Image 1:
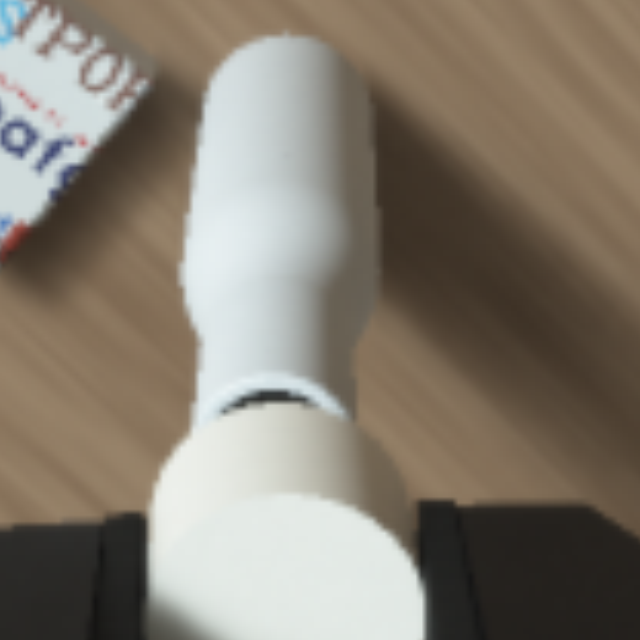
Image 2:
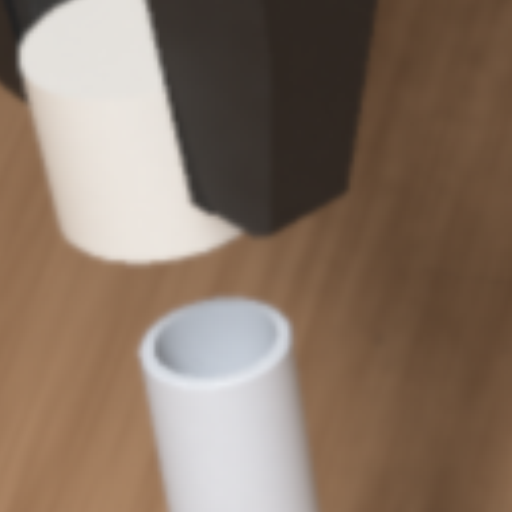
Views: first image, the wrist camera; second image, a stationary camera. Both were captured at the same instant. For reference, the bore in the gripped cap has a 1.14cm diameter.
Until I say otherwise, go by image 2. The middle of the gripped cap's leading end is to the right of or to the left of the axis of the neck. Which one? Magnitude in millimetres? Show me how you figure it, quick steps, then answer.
Leading end at (170, 201), neck at (215, 340)
Gap along the axis ≈ 11.7 mm
Pushed straight on, it lands at (195, 344)
Its miss has a component of 20.2 px to the left
Scale that way ≈ 14.83 px/mm
Offset = 20.2 / 14.83 = 1.4 mm
Answer: Left, 1.4 mm
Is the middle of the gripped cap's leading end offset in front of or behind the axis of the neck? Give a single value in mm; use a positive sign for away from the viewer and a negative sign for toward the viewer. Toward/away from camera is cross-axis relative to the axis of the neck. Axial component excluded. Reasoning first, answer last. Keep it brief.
Image 2: leading end at (170, 201), neck at (215, 340)
Image 1: leading end at (280, 519), neck at (273, 451)
Let g be the gap along the axis, d the offset away from image 2's camera, and s the offset to the right in image 2
s ≈ -1.4 mm
In image 2 it looks 9.6 mm out along the axis: 0.82 g + 0.57 d = 9.6
In image 1 it looks 0.6 mm across the axis (right is positive): 0.9 d - 0.44 s = 0.6
Solving: g = 11.7 mm, d = 0.0 mm
Answer: 0.0
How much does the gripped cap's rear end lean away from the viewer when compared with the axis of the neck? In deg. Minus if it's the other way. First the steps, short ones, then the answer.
If it were straight, the gripped cap would be seen about 57° from end-on
It's seen about 58° from end-on
Its rear end leans 58 - 57 = 1° away from the viewer, so its leading end points toward the viewer
Answer: +1
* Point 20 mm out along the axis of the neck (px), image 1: (267, 606)
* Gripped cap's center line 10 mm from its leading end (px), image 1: (284, 597)
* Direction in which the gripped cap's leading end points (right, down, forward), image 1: [-0.02, -0.44, 0.90]
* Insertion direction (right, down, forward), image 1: [0.02, -0.46, 0.89]
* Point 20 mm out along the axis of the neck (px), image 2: (172, 91)
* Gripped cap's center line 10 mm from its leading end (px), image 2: (141, 73)
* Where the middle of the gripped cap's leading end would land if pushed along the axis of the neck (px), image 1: (283, 433)
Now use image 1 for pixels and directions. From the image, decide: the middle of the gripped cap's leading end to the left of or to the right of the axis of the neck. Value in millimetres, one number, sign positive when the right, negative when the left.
+0.6
